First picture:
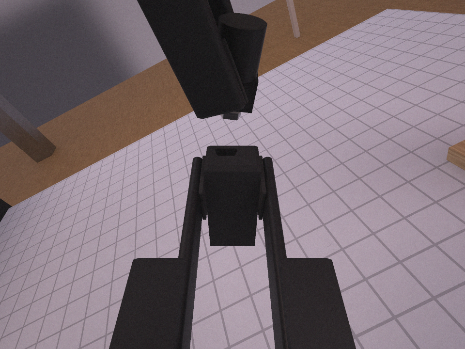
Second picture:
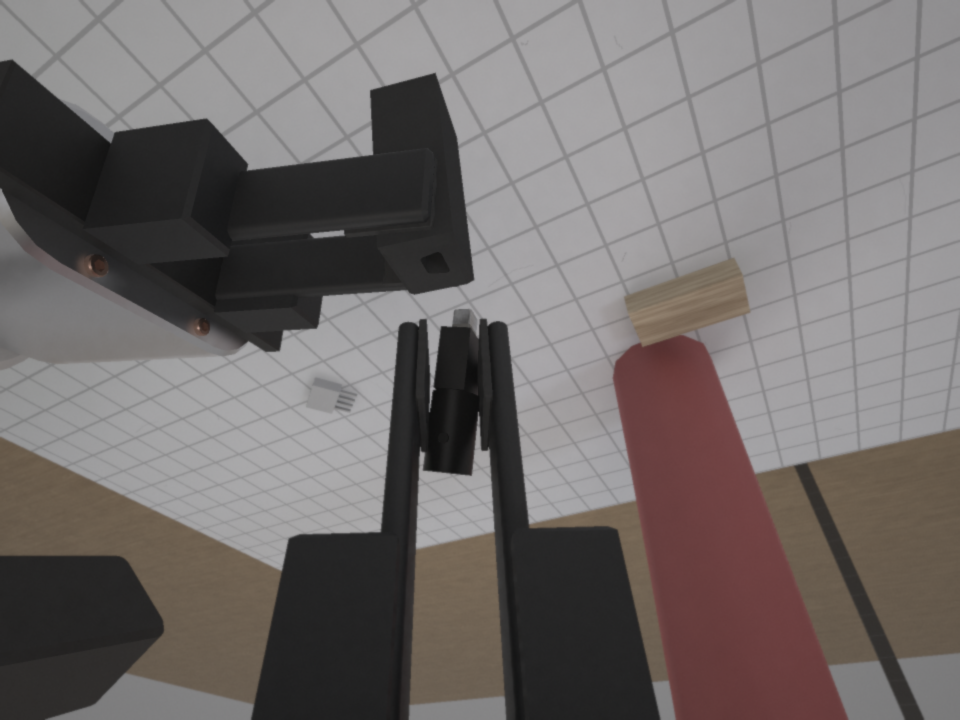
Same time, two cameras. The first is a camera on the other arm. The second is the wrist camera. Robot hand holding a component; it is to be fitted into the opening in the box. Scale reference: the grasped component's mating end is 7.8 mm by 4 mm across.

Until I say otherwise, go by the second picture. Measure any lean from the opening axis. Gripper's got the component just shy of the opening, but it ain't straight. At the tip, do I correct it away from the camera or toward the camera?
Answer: Away
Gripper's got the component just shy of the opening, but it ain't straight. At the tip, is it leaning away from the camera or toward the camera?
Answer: Toward
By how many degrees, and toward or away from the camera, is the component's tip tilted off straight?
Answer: 9 degrees, toward the camera.
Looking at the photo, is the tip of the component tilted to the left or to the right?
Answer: To the right.
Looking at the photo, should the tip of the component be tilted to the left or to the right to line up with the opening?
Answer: To the left.
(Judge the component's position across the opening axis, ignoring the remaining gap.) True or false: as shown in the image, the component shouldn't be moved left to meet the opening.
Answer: False
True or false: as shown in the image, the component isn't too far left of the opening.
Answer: True
